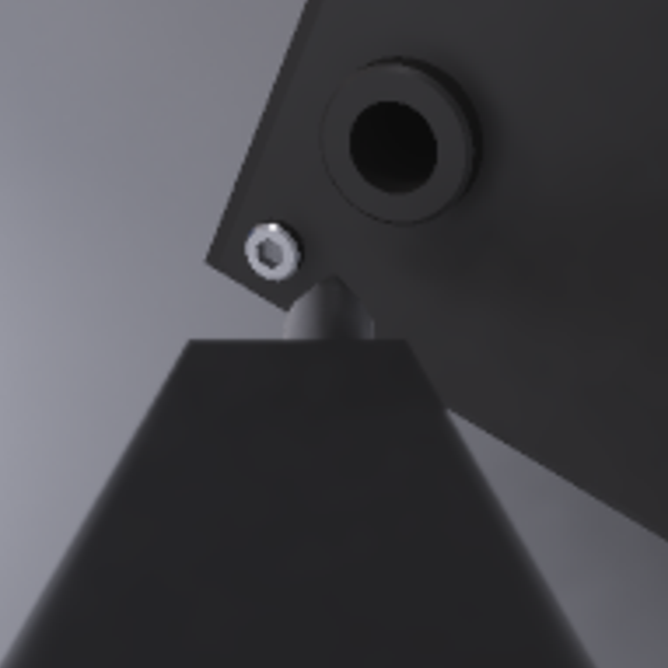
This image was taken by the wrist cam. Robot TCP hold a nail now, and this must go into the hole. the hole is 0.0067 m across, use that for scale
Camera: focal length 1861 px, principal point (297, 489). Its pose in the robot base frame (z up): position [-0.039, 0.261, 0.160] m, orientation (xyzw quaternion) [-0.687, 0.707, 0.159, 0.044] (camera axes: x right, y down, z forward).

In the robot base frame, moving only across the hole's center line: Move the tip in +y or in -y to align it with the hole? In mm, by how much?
-y, 4.4 mm
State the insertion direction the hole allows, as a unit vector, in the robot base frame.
[0.28, -0.18, -0.94]
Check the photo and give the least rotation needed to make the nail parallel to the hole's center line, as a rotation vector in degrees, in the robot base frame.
[-21, 3, -7]
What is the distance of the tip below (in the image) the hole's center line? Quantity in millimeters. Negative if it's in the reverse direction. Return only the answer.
9.3
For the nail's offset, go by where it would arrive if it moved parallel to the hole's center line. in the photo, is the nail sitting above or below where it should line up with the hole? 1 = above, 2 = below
2
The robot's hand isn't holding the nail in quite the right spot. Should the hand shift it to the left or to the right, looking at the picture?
It should shift it to the right.
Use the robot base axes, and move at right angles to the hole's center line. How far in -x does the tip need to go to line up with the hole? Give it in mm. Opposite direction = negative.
-8.1
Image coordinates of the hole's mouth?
(392, 148)
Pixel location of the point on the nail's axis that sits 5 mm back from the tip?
(330, 306)
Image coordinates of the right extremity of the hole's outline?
(437, 154)
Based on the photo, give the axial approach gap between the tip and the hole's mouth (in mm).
2.9 mm
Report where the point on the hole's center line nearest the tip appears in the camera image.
(376, 160)
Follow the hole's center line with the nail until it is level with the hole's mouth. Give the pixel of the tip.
(349, 265)
